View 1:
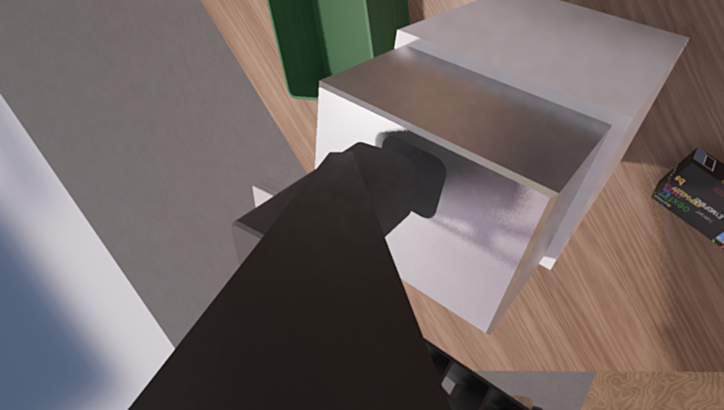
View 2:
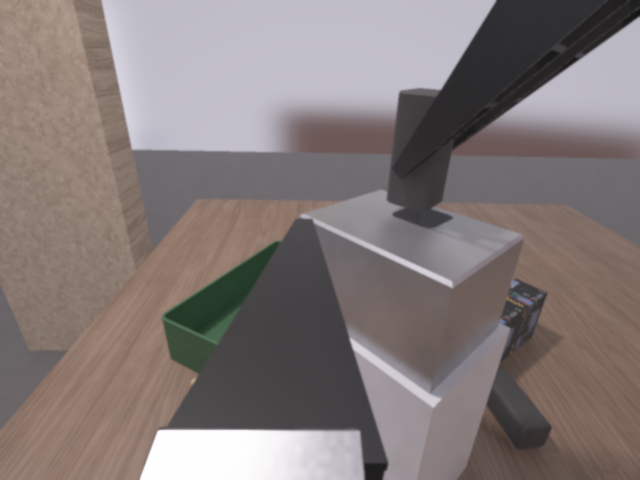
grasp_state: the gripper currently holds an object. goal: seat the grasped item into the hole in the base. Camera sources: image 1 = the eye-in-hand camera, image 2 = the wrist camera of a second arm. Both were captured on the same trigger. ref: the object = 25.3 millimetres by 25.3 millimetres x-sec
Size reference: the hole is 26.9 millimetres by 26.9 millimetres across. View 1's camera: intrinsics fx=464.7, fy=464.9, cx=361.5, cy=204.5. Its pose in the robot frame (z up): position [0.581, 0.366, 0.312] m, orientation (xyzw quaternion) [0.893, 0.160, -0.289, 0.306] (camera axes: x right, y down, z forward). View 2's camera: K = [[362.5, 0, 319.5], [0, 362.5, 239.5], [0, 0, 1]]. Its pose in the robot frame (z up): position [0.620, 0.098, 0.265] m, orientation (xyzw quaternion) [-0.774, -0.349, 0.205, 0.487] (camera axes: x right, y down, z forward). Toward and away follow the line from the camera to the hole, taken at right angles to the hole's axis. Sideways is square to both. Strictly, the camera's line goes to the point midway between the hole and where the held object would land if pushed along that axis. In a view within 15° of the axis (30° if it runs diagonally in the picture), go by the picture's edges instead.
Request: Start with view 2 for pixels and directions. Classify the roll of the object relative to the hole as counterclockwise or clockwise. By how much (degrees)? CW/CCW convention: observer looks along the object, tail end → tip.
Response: Counterclockwise, 8 degrees
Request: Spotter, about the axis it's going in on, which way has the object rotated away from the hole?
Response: Counterclockwise
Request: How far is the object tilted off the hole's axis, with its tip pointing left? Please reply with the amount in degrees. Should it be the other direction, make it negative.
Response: 1
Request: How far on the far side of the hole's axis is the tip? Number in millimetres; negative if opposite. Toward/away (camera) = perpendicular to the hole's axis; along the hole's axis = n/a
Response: 3
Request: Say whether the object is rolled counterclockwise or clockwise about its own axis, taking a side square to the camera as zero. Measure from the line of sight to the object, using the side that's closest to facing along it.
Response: Clockwise
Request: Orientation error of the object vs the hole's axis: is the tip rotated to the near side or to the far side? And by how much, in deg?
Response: Far side, 1 degree
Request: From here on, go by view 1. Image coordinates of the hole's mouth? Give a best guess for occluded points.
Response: (409, 178)
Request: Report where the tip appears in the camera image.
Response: (383, 178)
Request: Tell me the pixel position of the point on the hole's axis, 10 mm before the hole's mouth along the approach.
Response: (393, 190)
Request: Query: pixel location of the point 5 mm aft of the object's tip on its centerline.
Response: (375, 184)
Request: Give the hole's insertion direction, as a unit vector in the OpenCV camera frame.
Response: [0.61, -0.46, 0.65]
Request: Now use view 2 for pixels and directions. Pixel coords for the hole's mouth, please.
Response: (422, 215)
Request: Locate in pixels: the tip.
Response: (414, 201)
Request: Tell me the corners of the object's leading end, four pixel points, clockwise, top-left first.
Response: (385, 201), (405, 191), (442, 201), (424, 213)
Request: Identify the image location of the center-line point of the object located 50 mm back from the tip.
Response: (428, 107)
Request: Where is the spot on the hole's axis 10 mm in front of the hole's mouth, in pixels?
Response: (425, 198)
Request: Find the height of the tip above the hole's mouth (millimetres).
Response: 7 mm
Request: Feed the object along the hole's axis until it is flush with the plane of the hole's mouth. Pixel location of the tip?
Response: (412, 212)
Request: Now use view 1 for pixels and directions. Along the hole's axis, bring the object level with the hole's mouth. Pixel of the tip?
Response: (394, 170)
